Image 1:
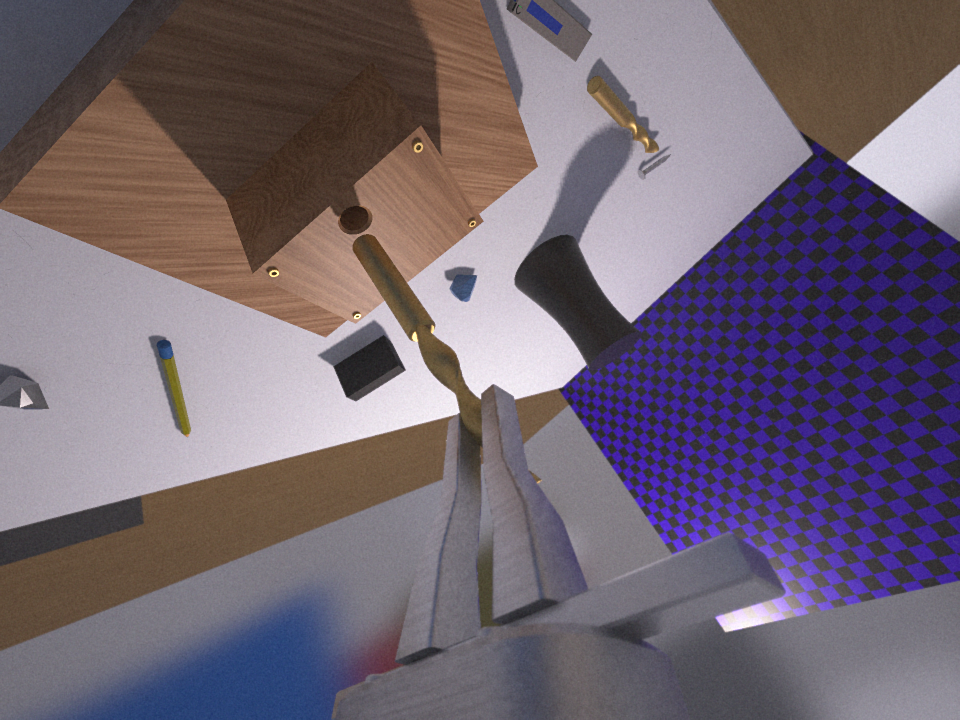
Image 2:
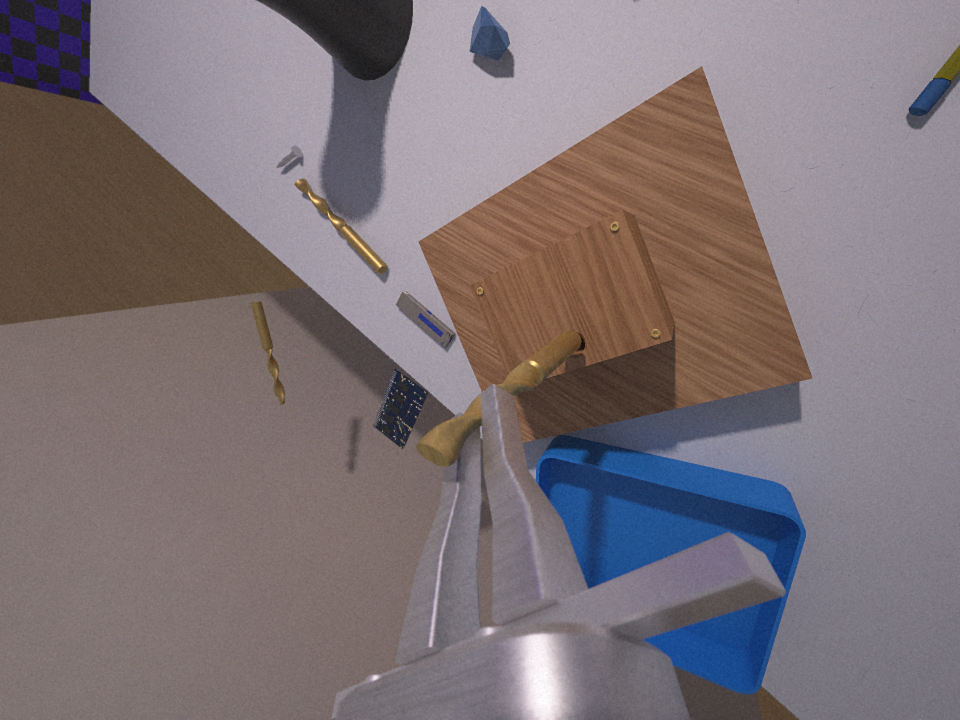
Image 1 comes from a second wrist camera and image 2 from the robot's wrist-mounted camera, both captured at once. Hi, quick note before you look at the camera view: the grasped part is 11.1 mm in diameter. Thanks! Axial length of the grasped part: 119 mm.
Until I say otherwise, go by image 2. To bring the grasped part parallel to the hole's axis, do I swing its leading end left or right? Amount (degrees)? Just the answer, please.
left, 3°
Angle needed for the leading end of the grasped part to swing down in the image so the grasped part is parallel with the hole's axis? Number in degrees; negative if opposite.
3
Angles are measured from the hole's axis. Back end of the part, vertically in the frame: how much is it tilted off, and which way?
3°, down
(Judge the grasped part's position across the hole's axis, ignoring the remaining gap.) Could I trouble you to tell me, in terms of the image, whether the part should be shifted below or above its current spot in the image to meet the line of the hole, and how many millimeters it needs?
Below, 4.8 mm
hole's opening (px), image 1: [355, 220]
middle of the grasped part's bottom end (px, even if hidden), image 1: [364, 243]
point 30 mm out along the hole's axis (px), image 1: [383, 269]
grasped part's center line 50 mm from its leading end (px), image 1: [419, 326]
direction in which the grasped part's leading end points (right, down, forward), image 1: [-0.53, -0.73, 0.43]
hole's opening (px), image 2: [573, 344]
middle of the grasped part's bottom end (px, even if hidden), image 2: [571, 339]
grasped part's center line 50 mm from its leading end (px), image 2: [532, 371]
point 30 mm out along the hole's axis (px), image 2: [557, 359]
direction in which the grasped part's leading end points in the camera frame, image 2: [0.50, -0.30, 0.81]
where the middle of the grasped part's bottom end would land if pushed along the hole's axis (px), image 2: [575, 336]
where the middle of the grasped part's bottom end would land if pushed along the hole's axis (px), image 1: [356, 229]
